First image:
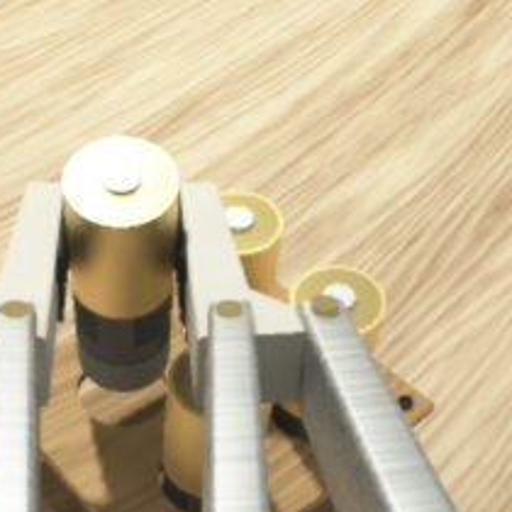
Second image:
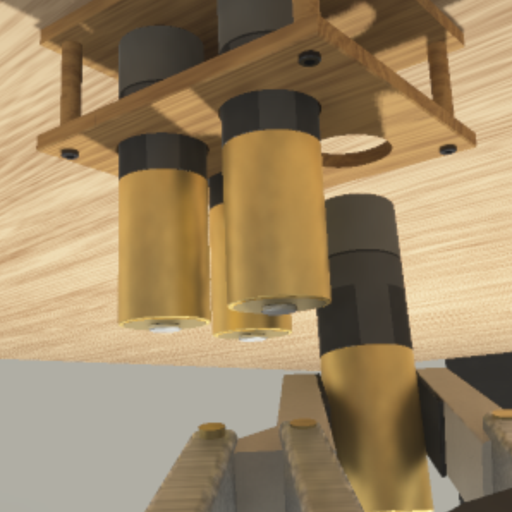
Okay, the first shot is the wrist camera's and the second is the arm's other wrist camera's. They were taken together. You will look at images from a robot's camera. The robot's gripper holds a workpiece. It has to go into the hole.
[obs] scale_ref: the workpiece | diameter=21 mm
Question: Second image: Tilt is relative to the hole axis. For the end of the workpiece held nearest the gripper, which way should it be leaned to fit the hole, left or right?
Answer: left
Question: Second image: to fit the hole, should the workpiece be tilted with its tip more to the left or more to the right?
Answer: right
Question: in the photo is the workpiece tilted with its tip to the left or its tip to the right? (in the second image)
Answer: left
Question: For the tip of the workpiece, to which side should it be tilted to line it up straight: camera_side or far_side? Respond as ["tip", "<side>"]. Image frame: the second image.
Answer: ["tip", "camera_side"]
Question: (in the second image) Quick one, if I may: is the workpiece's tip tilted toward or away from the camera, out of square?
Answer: Away
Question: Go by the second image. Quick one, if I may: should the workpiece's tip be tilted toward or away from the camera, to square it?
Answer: Toward
